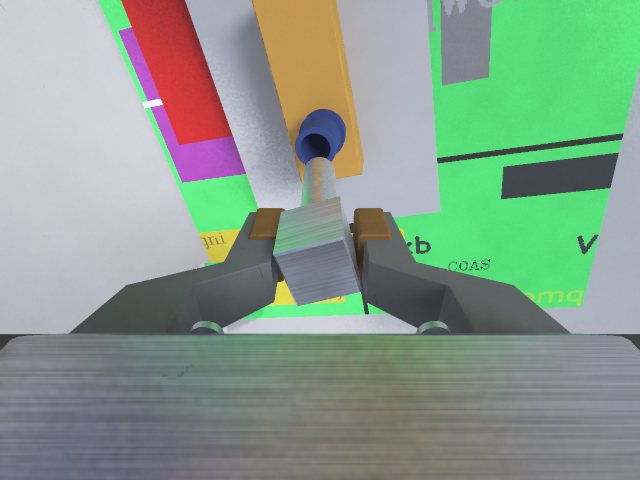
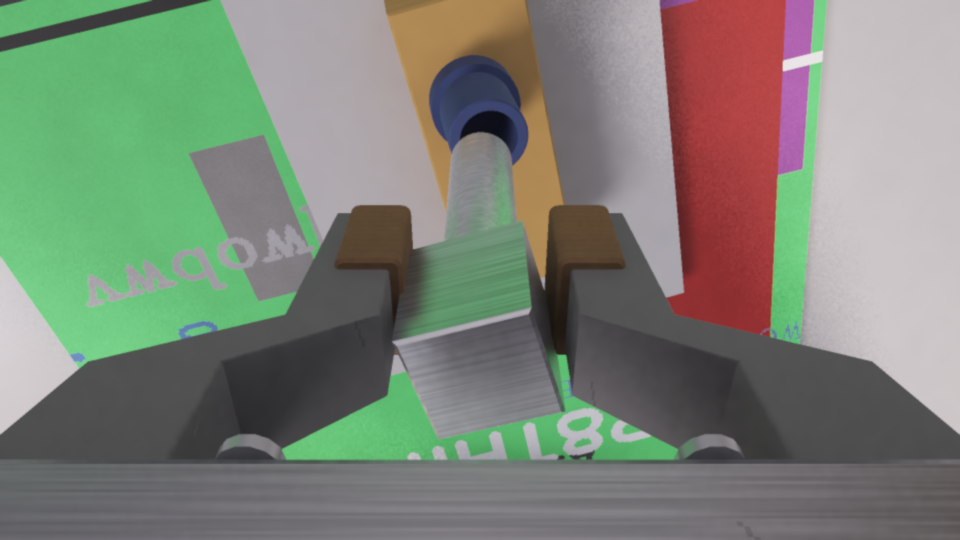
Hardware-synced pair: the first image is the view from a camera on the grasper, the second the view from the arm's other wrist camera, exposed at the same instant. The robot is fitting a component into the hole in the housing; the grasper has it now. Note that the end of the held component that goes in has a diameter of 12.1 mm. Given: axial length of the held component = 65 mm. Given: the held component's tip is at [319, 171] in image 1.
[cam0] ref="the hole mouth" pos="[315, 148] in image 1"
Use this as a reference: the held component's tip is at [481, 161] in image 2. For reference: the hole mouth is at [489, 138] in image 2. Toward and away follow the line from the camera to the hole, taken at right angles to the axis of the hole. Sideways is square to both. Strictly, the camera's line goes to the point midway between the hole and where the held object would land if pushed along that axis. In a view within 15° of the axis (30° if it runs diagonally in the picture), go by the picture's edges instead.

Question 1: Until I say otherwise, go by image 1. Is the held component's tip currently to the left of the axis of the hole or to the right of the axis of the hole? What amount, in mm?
6 mm right

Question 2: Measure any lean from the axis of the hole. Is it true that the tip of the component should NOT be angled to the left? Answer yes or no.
yes

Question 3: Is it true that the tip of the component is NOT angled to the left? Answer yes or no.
no

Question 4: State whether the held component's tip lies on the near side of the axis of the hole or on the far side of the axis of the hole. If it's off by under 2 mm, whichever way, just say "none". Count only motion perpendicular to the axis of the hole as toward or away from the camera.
none

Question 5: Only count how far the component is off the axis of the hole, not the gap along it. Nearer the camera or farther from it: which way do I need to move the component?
Nearer the camera.
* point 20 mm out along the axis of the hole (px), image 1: [306, 164]
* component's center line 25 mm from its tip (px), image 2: [481, 222]
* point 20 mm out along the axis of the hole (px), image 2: [505, 177]
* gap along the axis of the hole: 18 mm
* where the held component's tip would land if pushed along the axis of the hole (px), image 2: [468, 126]
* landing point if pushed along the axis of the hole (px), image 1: [325, 156]

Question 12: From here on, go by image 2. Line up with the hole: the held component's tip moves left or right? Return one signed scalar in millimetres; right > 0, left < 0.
+3

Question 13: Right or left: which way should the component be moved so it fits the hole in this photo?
right
